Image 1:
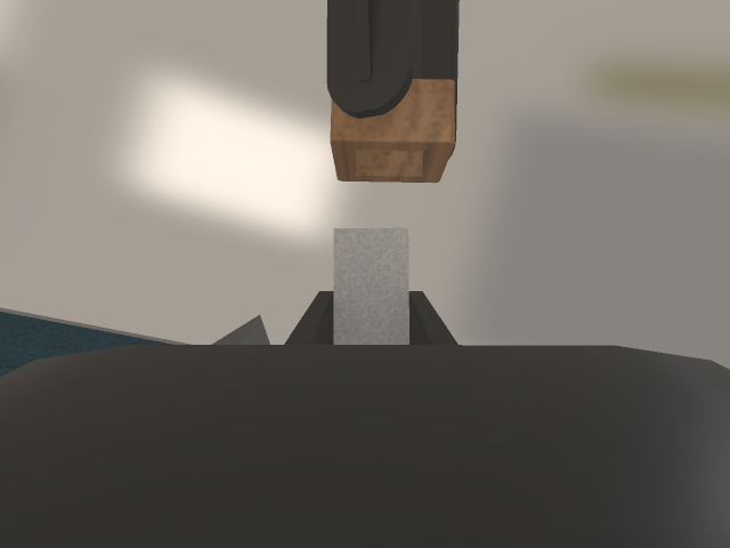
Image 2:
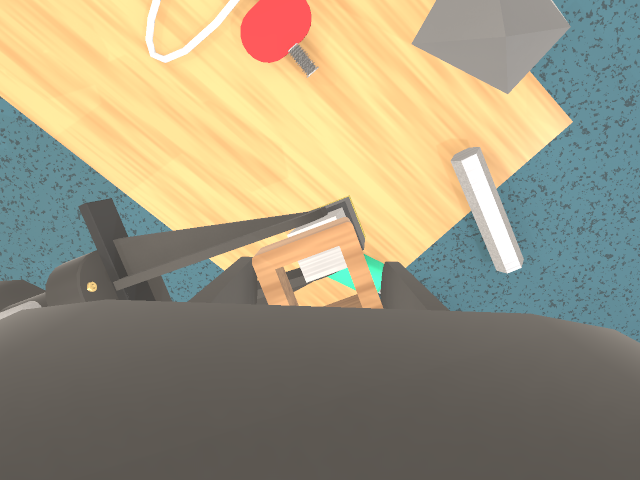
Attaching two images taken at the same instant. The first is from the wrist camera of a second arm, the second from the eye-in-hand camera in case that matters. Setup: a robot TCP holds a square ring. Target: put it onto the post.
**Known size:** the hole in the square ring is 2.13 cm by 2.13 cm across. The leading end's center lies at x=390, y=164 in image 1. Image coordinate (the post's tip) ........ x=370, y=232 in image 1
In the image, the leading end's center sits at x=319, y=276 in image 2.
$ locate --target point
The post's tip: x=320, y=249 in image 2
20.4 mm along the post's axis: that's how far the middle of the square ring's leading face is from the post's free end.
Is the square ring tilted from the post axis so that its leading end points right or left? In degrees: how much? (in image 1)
1.4° left

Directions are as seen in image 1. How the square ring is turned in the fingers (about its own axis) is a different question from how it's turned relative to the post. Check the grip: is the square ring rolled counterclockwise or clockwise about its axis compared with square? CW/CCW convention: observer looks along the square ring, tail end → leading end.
Counterclockwise

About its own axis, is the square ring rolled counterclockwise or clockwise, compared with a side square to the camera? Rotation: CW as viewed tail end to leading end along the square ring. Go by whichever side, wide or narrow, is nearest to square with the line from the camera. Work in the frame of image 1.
Counterclockwise

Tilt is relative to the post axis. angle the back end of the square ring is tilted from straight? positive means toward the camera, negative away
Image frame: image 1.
-6.0°

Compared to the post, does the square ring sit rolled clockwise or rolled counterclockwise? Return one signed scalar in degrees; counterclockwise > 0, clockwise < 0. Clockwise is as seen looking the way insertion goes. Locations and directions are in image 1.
-1.2

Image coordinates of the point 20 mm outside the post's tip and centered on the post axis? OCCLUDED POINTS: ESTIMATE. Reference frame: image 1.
x=369, y=165

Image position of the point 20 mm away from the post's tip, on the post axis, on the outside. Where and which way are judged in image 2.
x=314, y=259

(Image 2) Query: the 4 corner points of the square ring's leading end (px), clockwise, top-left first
x=257, y=248, x=347, y=215, x=380, y=303, x=292, y=335

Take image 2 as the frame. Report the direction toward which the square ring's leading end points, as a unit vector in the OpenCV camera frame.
[0.01, -0.14, 0.99]

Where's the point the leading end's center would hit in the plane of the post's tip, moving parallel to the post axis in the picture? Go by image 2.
x=325, y=264

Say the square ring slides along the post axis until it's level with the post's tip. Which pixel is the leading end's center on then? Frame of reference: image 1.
x=390, y=232
